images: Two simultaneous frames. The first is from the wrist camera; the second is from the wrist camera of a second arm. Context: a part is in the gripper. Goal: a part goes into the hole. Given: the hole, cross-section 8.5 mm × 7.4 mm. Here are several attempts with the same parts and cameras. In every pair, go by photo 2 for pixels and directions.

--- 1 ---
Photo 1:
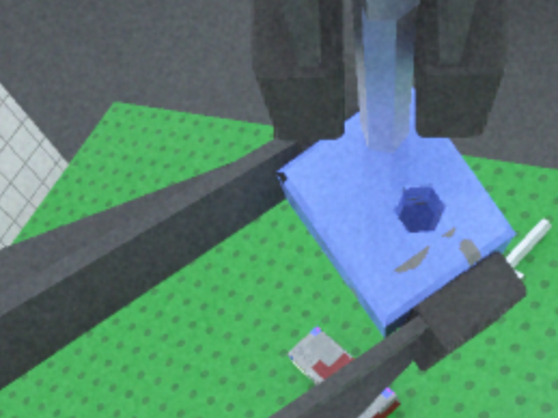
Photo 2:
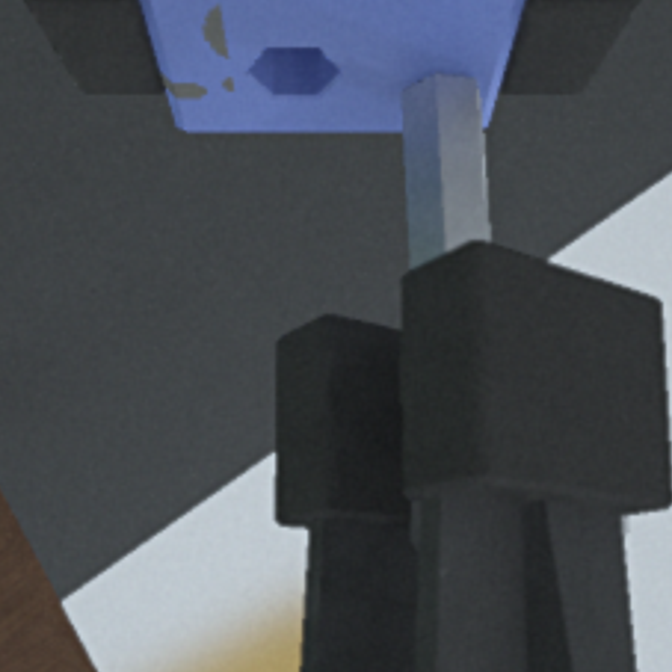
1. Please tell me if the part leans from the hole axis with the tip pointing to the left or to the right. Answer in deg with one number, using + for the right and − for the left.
-2.2

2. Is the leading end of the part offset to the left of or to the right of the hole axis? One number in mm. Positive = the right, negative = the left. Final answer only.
13.4

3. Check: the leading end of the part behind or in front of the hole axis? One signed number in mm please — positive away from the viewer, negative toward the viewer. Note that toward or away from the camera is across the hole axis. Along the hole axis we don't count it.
3.0

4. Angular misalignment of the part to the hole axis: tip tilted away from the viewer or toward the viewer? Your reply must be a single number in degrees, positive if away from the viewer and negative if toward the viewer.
-1.6

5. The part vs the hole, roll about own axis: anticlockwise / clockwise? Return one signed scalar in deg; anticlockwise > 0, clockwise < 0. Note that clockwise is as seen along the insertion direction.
-15.8
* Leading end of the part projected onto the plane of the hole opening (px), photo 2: (441, 89)
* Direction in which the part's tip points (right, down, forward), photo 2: [-0.04, -0.99, 0.14]
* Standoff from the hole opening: 0.3 mm

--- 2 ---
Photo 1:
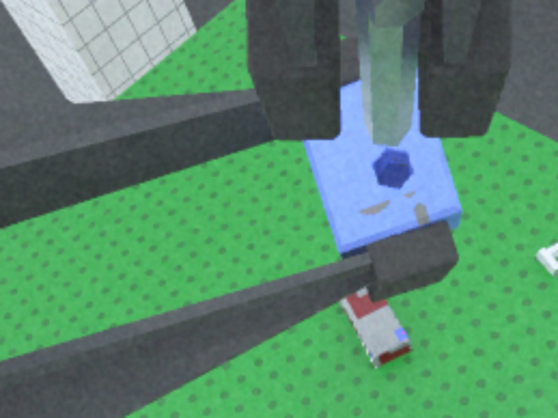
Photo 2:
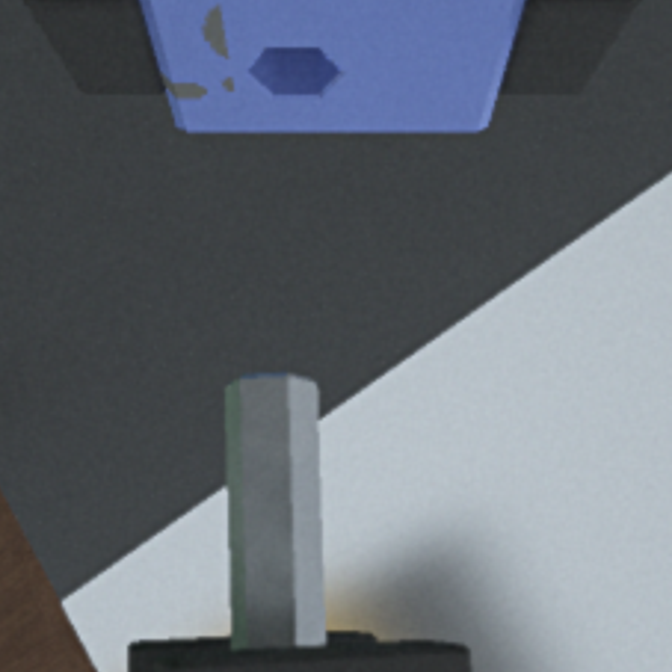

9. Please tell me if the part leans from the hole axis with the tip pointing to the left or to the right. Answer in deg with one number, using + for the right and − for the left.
-2.2

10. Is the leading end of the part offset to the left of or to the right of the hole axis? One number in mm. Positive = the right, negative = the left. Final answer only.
-1.8

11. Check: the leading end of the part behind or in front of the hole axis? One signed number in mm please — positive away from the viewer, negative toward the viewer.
0.1

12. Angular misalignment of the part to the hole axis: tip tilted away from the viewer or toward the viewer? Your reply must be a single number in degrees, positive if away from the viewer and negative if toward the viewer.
-4.5

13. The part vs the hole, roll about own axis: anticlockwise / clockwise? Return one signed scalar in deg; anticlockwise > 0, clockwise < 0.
5.5
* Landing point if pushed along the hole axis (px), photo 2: (273, 74)
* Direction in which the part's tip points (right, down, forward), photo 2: [-0.03, -1.00, 0.09]
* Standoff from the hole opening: 28.6 mm

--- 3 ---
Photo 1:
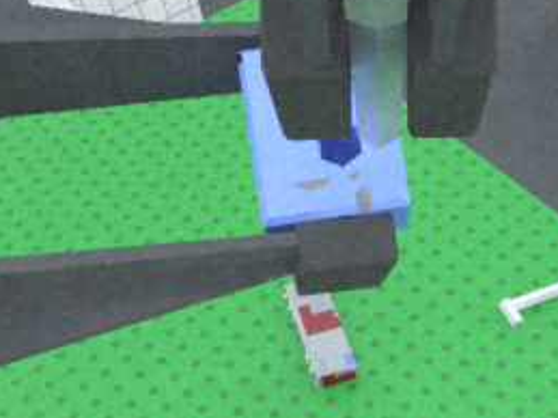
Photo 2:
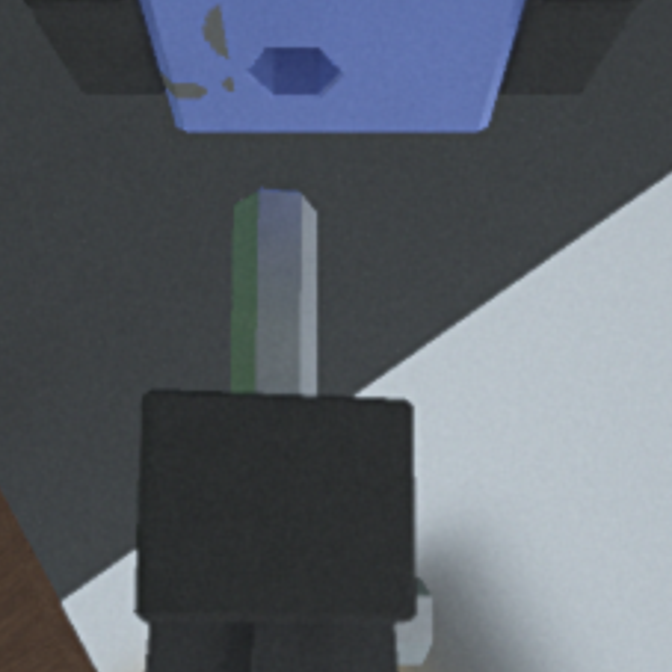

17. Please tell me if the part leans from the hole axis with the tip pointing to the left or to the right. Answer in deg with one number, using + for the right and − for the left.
0.0

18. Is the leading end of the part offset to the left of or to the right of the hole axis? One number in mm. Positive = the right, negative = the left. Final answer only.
-1.6

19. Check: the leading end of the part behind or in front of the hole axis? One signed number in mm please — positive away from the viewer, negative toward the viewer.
6.9

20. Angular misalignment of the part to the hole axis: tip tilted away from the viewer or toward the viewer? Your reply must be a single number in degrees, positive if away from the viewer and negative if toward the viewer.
0.0

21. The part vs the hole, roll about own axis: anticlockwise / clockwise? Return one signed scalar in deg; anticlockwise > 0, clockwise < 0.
-10.6
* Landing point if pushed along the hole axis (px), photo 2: (276, 115)
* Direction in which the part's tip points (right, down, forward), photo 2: [0.00, -0.99, 0.17]
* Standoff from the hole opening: 9.2 mm

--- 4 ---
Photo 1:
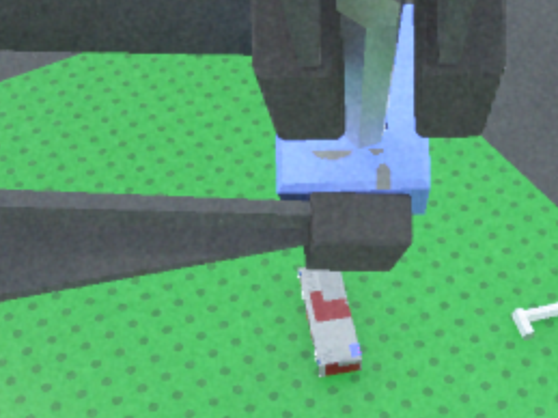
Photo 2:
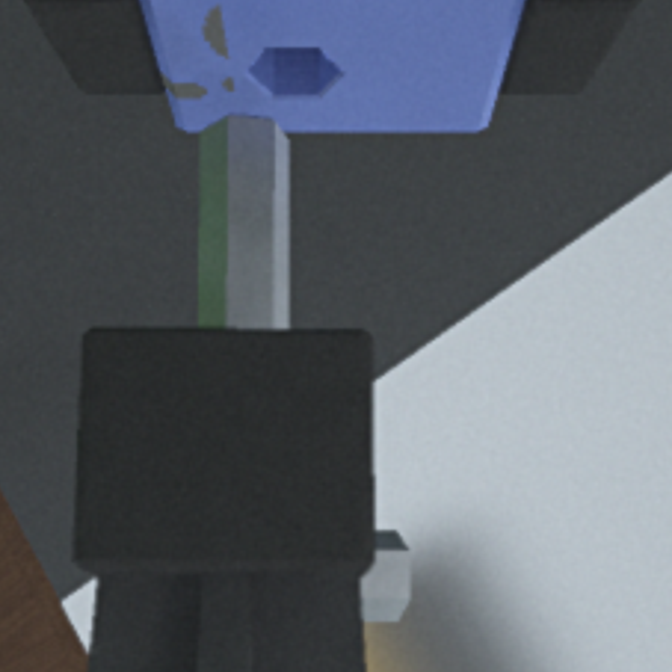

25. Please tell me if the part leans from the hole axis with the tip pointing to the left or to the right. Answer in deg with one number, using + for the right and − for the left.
-0.4

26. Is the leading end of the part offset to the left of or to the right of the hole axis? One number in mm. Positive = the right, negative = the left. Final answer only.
-4.3

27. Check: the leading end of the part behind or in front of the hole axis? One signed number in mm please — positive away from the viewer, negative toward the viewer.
-0.1

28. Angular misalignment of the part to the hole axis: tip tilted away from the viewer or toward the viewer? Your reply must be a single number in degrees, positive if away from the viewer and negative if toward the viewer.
-3.5

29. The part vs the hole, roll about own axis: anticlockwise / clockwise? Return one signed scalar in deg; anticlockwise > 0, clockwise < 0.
-14.3
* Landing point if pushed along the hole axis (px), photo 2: (246, 71)
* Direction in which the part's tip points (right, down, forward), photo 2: [0.00, -0.99, 0.11]
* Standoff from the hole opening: 5.8 mm

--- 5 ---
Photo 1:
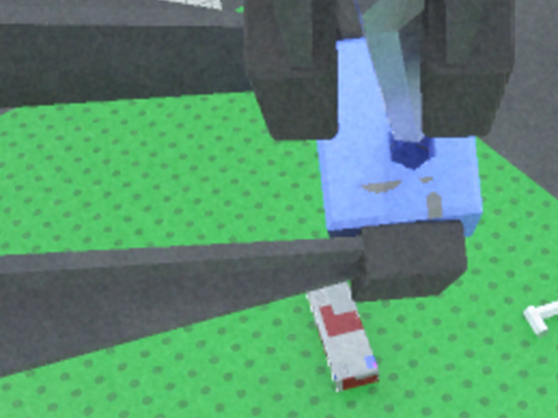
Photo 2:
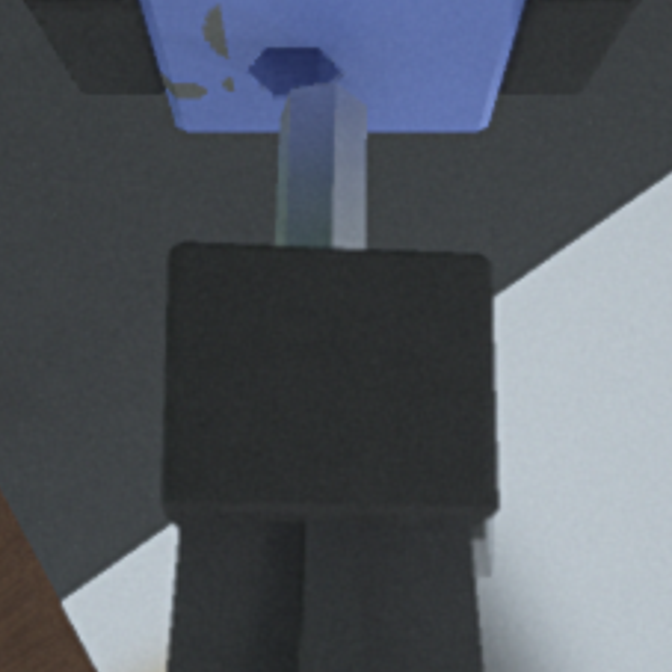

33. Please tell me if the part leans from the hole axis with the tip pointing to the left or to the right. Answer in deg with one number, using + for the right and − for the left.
1.2

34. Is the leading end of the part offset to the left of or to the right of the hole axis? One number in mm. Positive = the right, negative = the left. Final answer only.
2.6

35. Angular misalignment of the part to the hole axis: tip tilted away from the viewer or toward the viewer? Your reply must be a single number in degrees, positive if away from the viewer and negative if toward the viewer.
6.9

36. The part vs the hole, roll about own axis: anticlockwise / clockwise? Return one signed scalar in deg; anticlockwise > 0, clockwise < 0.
13.5
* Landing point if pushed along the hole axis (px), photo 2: (323, 74)
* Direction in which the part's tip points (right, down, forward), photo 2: [0.02, -0.96, 0.29]
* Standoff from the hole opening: 3.2 mm
